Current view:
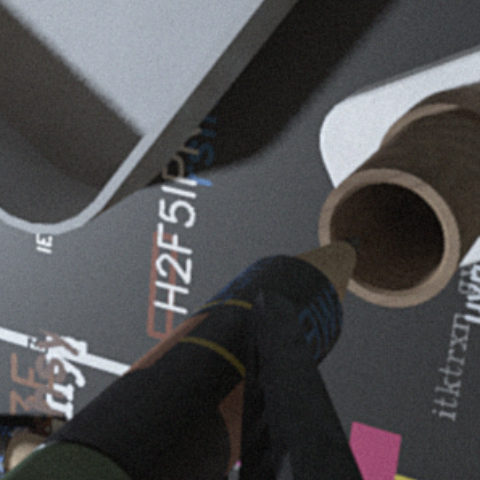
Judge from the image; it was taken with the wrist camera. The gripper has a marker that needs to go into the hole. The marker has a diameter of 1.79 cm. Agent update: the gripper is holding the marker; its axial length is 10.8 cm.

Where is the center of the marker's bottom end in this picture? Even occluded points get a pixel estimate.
[356, 240]
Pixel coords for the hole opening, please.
[387, 238]
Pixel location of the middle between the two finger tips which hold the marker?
[236, 366]
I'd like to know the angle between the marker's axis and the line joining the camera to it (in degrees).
25°
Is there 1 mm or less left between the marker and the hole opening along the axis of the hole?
No
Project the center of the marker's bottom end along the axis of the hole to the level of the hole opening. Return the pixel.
[381, 214]
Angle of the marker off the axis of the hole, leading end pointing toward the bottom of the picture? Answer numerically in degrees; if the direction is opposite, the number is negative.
+2
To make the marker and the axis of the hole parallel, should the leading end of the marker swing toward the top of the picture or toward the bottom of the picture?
Up
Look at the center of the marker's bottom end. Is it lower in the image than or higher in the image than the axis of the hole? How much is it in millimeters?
Higher, 4.6 mm
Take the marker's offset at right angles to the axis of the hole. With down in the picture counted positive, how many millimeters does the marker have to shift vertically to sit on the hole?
4.6 mm
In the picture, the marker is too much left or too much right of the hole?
Too much left
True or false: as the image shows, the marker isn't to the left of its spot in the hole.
False
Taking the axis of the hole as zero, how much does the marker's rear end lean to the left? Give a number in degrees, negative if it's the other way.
-1
